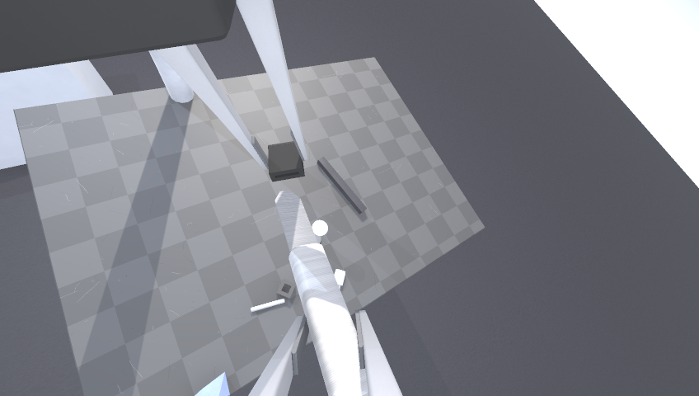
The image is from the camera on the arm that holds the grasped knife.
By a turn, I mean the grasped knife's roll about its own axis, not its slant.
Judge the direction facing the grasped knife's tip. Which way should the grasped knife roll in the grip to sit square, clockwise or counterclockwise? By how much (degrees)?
clockwise, 22 degrees

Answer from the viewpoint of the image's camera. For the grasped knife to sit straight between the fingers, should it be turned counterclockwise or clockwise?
counterclockwise

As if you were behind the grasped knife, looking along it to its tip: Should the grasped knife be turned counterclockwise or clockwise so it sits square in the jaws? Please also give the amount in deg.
counterclockwise, 22 degrees
